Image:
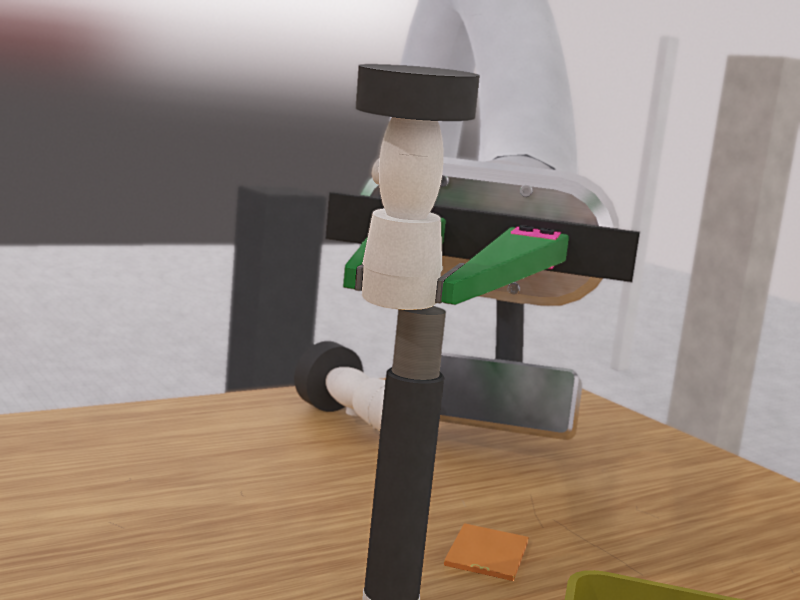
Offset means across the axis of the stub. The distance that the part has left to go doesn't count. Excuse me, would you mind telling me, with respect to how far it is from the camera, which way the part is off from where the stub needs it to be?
Too near the camera
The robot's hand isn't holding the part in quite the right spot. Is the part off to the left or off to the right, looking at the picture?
It's off to the left.
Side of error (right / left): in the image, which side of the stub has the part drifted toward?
Left
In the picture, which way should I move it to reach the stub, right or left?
right
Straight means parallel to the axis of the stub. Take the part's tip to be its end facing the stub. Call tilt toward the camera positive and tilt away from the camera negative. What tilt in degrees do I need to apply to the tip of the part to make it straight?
+5°
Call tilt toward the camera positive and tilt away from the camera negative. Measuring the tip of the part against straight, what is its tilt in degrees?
-5°
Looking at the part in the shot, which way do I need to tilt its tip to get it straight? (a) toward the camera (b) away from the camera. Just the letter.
a
